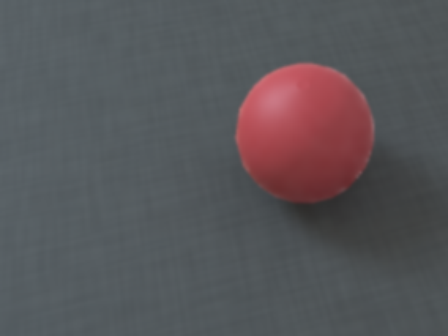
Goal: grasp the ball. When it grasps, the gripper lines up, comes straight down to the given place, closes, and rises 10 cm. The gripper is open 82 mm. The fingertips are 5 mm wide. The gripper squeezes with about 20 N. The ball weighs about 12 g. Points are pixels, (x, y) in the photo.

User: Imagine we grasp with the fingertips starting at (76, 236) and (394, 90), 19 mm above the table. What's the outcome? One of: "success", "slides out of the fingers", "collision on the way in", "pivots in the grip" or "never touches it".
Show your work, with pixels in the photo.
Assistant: Way in: clear.
The fingers overlap it by 14 mm from their tips.
Width at the pads: 32 mm
Once gripped, the pads press on it about 10° from head-on.
Weight: about 12 g
Center of mass: (305, 132), 2 mm horizontally from the middle of where it's gripped
The pads can hold that.
Answer: success
